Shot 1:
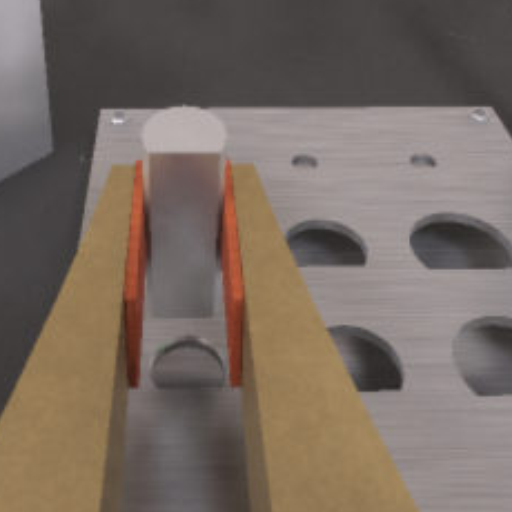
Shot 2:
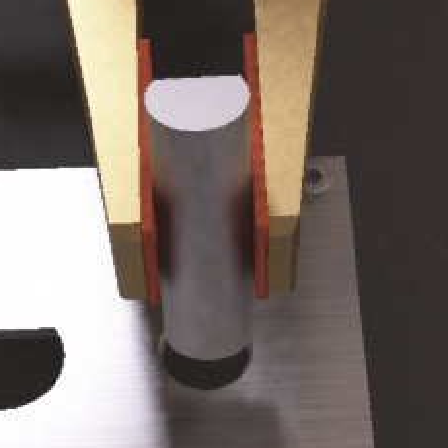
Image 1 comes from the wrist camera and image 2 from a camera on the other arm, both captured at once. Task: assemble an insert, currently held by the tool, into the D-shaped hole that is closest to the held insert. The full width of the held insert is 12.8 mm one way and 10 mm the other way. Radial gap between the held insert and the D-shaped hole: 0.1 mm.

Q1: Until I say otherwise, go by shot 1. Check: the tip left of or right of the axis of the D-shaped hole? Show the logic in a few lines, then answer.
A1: Tip at x=183, y=299, D-shaped hole at x=188, y=367
Gap along the axis ≈ 12.1 mm
Pushed straight in, it lands at x=183, y=348
Its miss has a component of 4.7 px left
Scale that way ≈ 5.46 px/mm
Offset = 4.7 / 5.46 = 0.9 mm
So: Left

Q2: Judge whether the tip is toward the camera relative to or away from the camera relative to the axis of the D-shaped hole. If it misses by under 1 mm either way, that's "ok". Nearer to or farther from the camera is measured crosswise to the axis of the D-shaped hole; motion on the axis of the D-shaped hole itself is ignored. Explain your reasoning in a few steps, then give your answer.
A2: Shot 1: tip at x=183, y=299, D-shaped hole at x=188, y=367
Shot 2: tip at x=209, y=326, D-shaped hole at x=205, y=349
Let g be the gap along the axis, d the offset away from shot 1's camera, and s the offset to the right in shot 1
s ≈ -0.9 mm
In shot 1 it looks 11.0 mm out along the axis: 0.64 g + 0.77 d = 11.0
In shot 2 it looks 3.2 mm out along the axis: 0.56 g - 0.83 d + 0.01 s = 3.2
Solving: g = 12.1 mm, d = 4.3 mm
So: Away

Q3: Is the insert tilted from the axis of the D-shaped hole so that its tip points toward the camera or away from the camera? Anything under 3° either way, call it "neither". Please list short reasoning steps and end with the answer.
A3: If it were straight, the insert would be seen about 44° from end-on
It's seen about 35° from end-on
Its rear end leans 44 - 35 = 9° toward the camera, so its tip points away from the camera
So: Away

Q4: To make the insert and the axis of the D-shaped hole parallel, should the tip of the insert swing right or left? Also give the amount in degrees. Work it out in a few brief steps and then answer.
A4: Tip at x=183, y=299
30 mm back along its center line: x=183, y=183
If it were straight, that would be at x=182, y=163
The difference has a component of 1.6 px right
At about 6.25 px/mm, that's 1.6 / 6.25 = 0.3 mm
Its rear end leans asin(0.3 / 30) = 1° that way, so its tip points left
So: Right, 1°
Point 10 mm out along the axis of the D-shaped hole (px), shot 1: x=187, y=327
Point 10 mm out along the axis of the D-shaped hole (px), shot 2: x=203, y=310
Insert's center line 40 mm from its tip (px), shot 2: x=197, y=99
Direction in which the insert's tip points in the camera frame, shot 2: [0.05, 0.66, 0.75]
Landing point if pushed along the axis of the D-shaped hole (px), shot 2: x=211, y=373

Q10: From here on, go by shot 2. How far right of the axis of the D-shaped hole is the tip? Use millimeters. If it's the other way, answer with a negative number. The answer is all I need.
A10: +0.8
